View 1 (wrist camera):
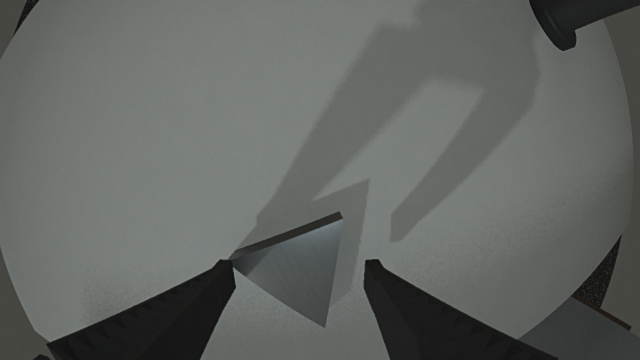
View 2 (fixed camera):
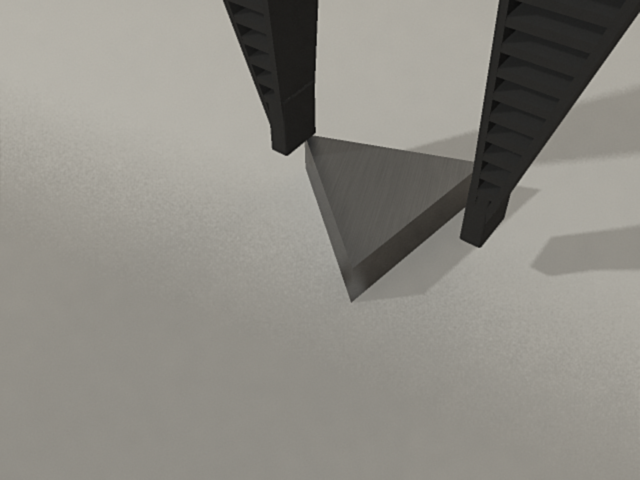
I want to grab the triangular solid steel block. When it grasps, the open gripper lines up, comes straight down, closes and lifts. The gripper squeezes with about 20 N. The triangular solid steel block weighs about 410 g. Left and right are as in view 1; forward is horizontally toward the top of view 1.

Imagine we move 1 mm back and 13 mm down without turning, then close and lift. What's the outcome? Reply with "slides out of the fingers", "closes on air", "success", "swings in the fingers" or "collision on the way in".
collision on the way in

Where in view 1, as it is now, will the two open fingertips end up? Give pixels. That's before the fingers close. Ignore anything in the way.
(239, 266) and (359, 266)
